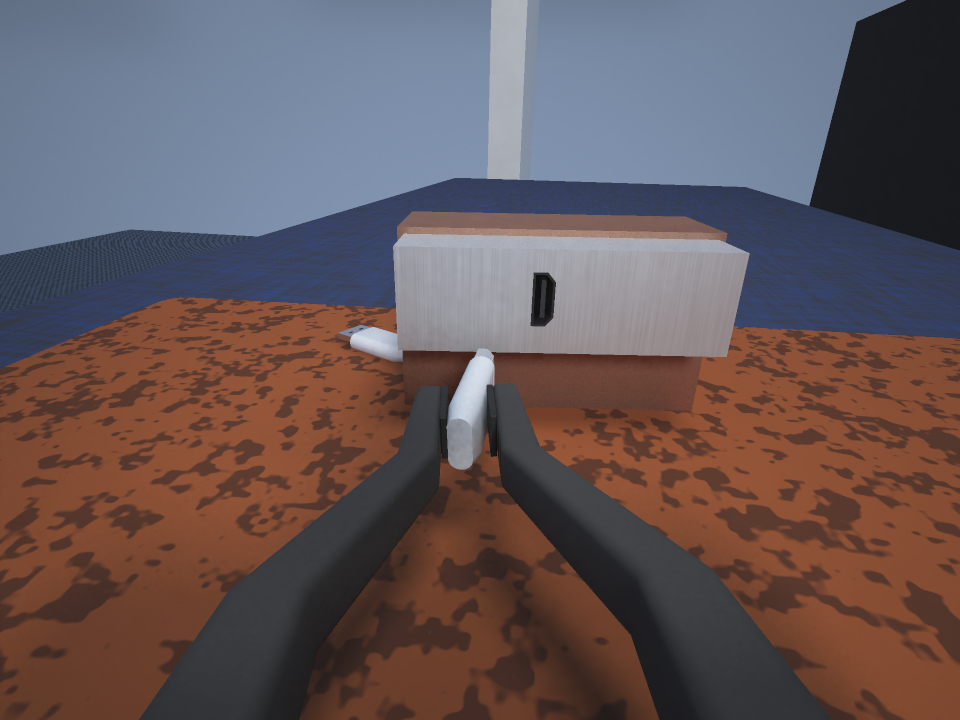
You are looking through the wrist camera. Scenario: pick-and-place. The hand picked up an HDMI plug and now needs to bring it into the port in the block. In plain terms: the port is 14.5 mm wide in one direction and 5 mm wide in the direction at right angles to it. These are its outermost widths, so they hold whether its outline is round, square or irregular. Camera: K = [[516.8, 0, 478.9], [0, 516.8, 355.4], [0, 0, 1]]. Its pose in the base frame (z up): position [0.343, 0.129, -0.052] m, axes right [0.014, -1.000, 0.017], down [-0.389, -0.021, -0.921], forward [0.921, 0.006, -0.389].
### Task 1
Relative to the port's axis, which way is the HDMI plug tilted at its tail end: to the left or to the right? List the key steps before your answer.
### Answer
Leading end at [486, 371]
30 mm back along its center line: [468, 421]
If it were straight, that would be at [486, 424]
The difference has a component of 17.6 px to the left
At about 4.22 px/mm, that's 17.6 / 4.22 = 4.2 mm
Its tail end leans asin(4.2 / 30) = 8° that way, so its leading end points to the right
=> Left

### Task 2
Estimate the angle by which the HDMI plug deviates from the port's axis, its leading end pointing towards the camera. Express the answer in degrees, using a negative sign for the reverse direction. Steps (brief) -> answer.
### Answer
Leading end at [486, 371]
30 mm back along its center line: [468, 421]
If it were straight, that would be at [486, 424]
The difference has a component of 4.5 px nearer to the camera
At about 3.71 px/mm, that's 4.5 / 3.71 = 1.2 mm
Its tail end leans asin(1.2 / 30) = 2° that way, so its leading end points further from the camera
=> -2

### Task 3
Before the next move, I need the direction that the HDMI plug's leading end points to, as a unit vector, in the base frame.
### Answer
[0.99, -0.14, -0.02]

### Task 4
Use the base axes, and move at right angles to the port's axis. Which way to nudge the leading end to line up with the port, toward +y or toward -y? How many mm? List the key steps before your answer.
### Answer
Move to the right ≈ 18.9 mm, along [0.00, -0.99, 0.17]
Move further from the camera ≈ -16.6 mm, along [0.00, -0.17, -0.99]
y: 18.9 × -0.99 + -16.6 × -0.17 = -15.9 mm
=> -y, 15.9 mm

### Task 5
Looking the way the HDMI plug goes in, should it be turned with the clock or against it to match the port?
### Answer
With it

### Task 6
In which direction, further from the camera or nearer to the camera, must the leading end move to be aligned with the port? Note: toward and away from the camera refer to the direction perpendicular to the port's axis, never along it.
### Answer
Nearer
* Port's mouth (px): [543, 300]
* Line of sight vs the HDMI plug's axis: 25 degrees
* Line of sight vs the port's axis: 18 degrees
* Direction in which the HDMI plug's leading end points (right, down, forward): [0.16, -0.37, 0.92]

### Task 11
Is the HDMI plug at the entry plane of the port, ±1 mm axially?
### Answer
No
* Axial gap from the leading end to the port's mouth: 6.8 mm
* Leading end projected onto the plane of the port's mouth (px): [486, 361]
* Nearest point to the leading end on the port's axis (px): [545, 307]
